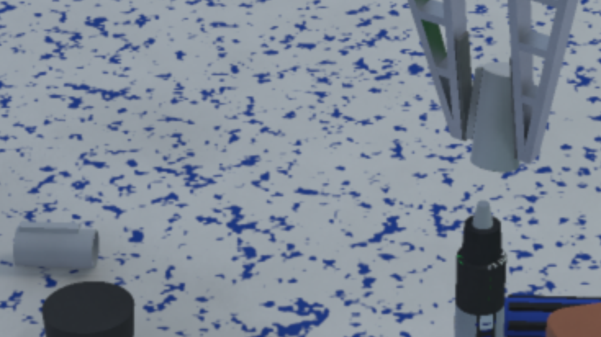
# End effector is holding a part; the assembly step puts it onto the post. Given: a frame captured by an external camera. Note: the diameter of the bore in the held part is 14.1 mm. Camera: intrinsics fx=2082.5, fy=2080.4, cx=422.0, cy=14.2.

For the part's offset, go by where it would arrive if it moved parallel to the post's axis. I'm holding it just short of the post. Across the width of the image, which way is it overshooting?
To the right.
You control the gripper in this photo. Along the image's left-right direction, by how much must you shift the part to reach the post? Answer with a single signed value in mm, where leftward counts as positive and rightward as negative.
+3 mm
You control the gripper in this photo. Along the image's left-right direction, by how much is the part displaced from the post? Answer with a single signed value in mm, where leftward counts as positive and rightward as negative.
-3 mm
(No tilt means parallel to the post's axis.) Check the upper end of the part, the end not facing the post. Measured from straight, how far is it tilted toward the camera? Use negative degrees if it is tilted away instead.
-11°
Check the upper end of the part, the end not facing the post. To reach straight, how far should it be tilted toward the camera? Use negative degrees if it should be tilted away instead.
11°
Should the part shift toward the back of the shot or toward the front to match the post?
Toward the front
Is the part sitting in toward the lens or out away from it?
out
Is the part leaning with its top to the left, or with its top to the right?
Top to the right
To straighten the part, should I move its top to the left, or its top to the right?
Top to the left
